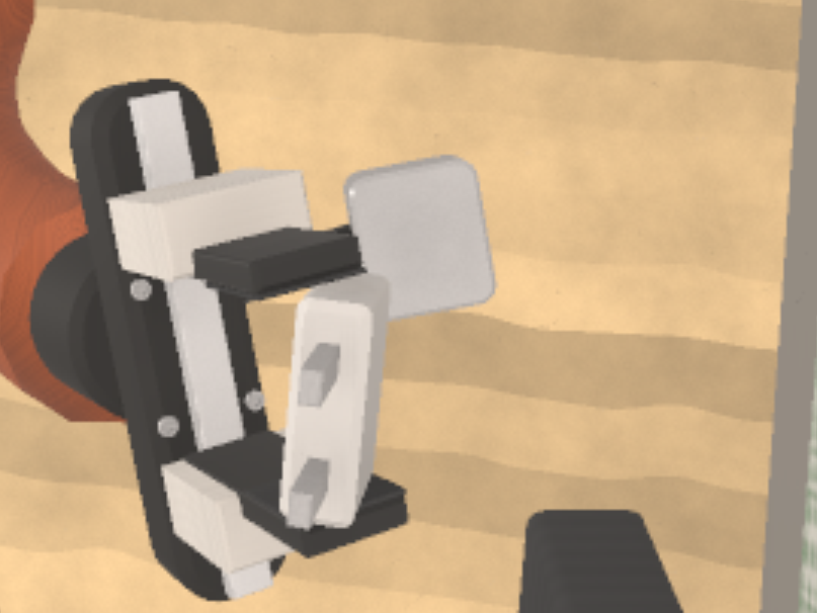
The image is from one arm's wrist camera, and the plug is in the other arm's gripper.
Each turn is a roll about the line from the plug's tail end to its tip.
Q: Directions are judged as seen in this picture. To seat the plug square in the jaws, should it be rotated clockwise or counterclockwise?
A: Counterclockwise
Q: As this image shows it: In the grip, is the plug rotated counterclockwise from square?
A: No
